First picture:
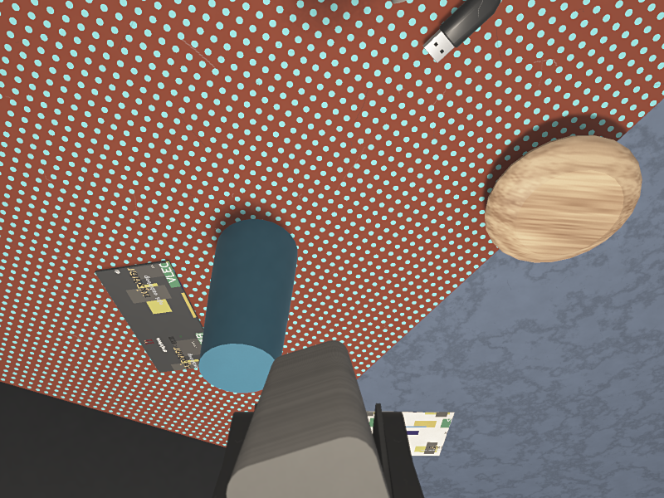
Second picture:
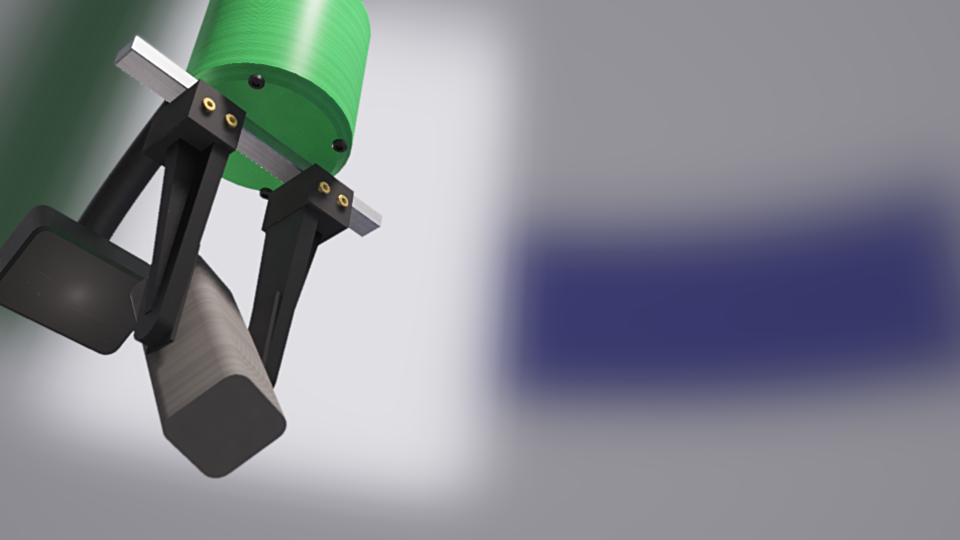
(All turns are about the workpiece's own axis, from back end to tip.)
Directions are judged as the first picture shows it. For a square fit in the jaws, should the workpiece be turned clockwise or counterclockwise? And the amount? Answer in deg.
17° clockwise

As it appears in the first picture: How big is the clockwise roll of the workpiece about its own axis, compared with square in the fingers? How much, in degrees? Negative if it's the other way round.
-17

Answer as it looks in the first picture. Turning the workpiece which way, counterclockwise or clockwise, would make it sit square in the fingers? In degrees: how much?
17° clockwise
